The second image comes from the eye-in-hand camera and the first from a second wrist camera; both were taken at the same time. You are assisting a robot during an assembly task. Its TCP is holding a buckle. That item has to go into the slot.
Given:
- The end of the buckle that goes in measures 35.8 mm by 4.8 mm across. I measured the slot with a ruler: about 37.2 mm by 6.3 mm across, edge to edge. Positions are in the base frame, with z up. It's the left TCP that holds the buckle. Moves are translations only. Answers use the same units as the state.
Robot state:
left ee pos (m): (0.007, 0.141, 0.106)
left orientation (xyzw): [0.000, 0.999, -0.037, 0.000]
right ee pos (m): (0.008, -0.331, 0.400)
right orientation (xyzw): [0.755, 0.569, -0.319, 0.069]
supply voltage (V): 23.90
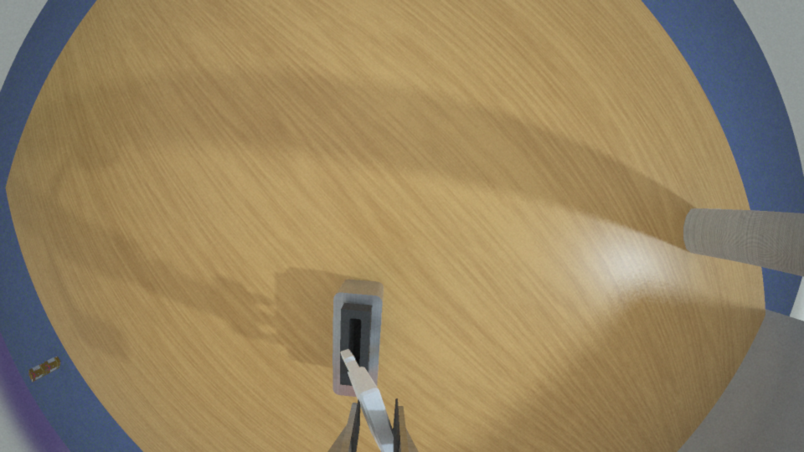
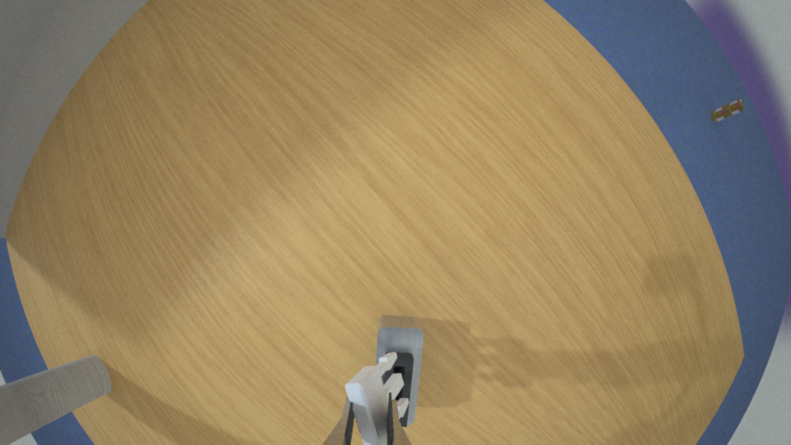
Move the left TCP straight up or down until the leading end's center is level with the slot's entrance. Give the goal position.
(0.007, 0.141, 0.101)
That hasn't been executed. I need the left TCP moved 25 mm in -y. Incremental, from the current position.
(0.000, -0.025, 0.000)
